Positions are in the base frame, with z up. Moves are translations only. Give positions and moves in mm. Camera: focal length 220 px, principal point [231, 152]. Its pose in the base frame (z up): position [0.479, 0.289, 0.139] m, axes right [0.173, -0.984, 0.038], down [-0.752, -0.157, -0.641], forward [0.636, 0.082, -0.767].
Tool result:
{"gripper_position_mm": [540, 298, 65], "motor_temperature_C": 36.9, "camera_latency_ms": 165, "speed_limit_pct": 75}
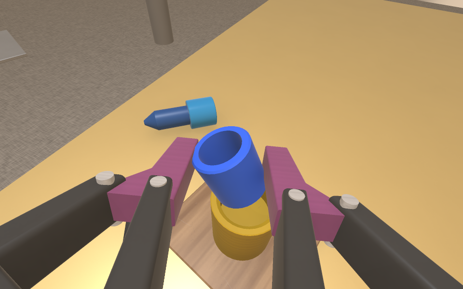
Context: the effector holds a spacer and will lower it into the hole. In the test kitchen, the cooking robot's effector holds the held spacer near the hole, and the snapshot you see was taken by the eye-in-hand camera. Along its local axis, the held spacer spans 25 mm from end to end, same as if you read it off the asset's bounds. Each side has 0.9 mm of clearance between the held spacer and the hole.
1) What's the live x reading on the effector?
540
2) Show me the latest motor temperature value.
36.9 C
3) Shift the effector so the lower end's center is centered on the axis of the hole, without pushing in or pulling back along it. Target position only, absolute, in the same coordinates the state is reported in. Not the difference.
[539, 294, 65]
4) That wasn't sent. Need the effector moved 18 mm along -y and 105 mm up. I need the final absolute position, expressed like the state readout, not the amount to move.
[540, 280, 170]
